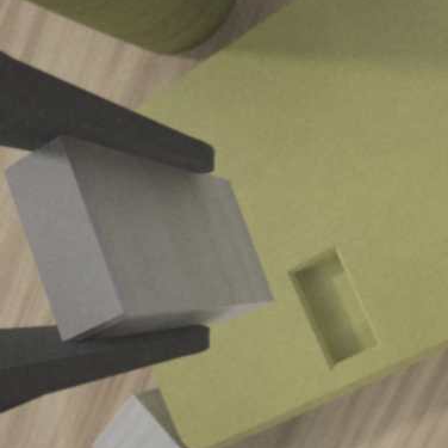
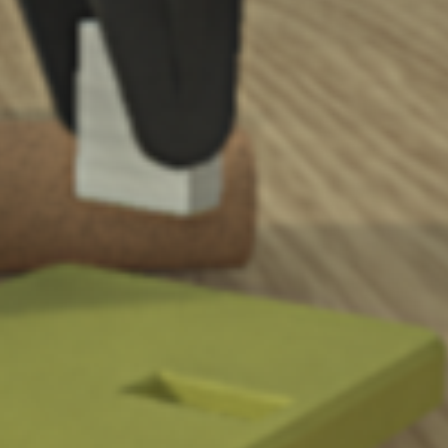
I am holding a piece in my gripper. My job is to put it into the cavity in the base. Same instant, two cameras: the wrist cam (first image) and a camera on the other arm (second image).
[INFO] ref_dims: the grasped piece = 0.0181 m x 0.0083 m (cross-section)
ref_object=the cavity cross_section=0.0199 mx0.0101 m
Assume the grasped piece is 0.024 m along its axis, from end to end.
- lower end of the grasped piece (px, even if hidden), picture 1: [229, 251]
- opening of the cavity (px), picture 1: [333, 308]
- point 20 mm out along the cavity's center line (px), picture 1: [278, 317]
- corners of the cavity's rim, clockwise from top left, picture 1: [291, 272], [334, 250], [376, 344], [332, 365]
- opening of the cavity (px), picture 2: [206, 395]
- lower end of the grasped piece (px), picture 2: [147, 202]
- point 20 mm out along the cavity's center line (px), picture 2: [212, 253]
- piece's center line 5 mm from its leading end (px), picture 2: [148, 166]
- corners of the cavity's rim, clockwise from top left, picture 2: [125, 390], [161, 373], [287, 399], [253, 418]
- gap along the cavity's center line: 25.6 mm
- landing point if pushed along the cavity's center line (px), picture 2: [141, 380]
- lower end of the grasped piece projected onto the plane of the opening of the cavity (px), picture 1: [313, 257]

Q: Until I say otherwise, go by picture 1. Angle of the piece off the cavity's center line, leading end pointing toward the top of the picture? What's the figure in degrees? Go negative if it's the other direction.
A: 0.0

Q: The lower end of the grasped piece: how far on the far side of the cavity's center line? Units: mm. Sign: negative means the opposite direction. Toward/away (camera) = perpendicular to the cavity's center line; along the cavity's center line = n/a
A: 3.7

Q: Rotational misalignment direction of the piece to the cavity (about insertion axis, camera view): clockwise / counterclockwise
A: clockwise

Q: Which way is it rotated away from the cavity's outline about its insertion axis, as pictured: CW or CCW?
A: CW

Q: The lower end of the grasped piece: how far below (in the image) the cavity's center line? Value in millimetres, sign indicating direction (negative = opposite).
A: -9.9

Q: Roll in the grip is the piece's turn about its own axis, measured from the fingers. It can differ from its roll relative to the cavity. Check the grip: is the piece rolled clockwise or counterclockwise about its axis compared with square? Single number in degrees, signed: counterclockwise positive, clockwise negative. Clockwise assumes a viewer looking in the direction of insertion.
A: 25.1
